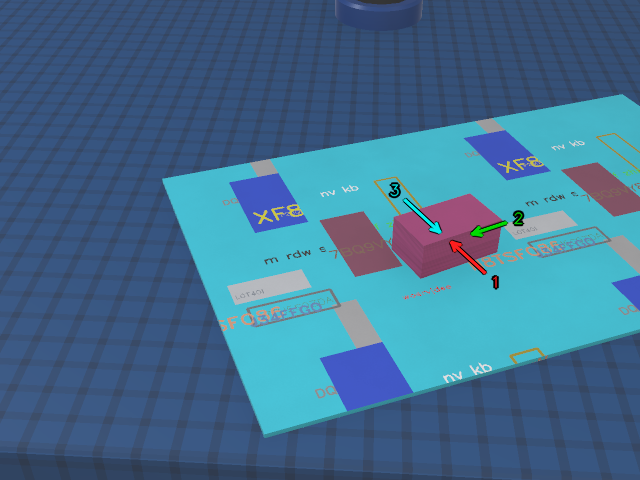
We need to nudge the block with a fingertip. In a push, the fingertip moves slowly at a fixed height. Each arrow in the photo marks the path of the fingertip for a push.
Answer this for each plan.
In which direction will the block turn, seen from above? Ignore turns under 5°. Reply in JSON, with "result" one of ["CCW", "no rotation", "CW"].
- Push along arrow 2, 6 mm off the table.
{"result": "no rotation"}
